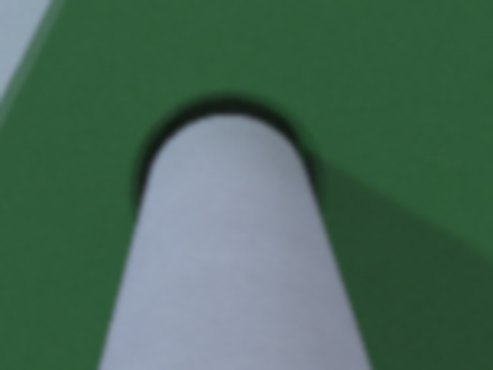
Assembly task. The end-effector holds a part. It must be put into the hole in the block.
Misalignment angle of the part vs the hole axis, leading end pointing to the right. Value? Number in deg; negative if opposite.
5.1
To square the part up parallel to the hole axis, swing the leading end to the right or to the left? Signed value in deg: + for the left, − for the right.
5.1
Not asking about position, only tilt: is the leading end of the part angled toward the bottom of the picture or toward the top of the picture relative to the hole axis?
Down
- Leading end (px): (227, 197)
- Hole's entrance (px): (228, 189)
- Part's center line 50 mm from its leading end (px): (231, 295)
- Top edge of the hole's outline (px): (228, 98)
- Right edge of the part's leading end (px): (308, 196)
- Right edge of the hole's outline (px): (317, 188)
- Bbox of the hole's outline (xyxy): [138, 99, 317, 278]
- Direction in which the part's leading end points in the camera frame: [0.01, -0.24, 0.97]
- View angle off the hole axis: 10.9°
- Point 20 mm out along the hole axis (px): (253, 234)
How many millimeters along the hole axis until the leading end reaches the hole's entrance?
Can't tell exactly when looking along the axis: roughly 0 to 8 mm. A side view would help.
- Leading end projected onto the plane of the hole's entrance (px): (227, 195)
